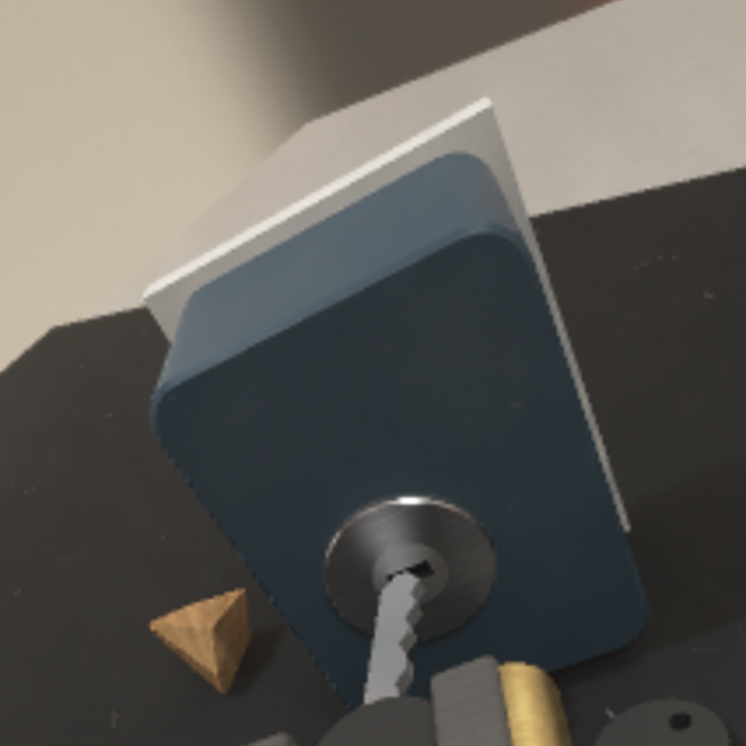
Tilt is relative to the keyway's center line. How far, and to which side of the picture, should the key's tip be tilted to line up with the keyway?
8° to the left
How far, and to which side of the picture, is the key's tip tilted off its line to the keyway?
8° to the right
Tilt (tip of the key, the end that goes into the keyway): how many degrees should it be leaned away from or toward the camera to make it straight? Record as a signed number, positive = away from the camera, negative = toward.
3°
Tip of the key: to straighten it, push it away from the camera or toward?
Away
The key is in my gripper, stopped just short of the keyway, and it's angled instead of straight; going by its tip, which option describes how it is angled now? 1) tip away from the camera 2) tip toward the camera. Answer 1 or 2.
2
